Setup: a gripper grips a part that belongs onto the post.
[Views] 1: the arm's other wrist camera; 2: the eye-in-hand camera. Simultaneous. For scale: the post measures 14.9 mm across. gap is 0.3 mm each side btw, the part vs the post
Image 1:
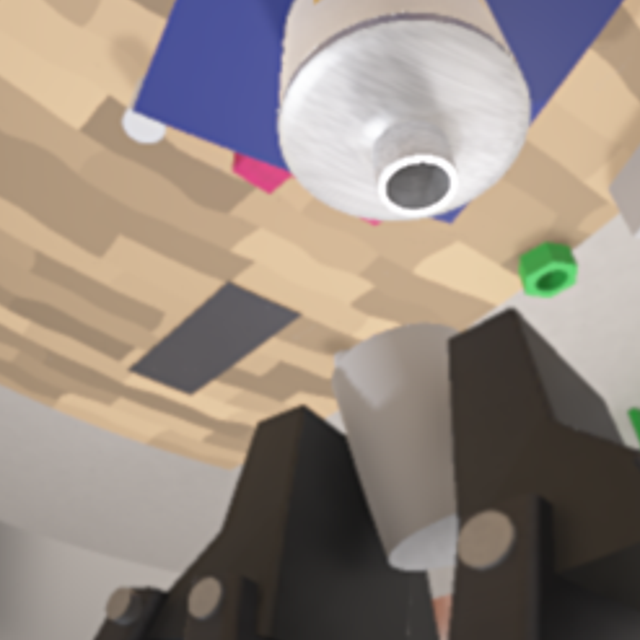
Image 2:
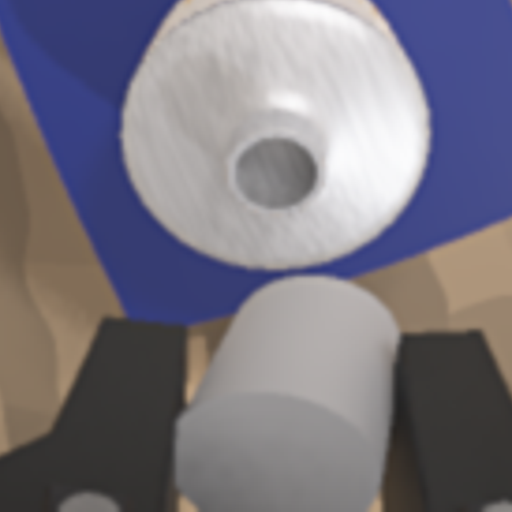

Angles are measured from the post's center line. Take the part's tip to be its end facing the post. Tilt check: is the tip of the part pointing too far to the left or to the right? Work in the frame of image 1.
left
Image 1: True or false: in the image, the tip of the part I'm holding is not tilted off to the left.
False
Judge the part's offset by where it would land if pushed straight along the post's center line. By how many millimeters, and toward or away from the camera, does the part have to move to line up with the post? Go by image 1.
3.7 mm away from the camera.
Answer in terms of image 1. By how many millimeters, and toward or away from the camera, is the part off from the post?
3.7 mm toward the camera.
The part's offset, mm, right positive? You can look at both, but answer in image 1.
-7.5 mm
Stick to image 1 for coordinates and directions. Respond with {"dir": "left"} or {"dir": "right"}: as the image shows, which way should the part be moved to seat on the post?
{"dir": "right"}
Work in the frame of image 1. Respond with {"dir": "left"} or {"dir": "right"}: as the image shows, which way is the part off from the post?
{"dir": "left"}
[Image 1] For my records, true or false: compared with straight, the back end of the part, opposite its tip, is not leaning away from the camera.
True
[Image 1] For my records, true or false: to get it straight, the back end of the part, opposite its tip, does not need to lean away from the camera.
False
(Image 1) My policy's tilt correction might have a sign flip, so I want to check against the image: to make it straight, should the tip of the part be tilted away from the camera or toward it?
The tip should be tilted toward the camera.
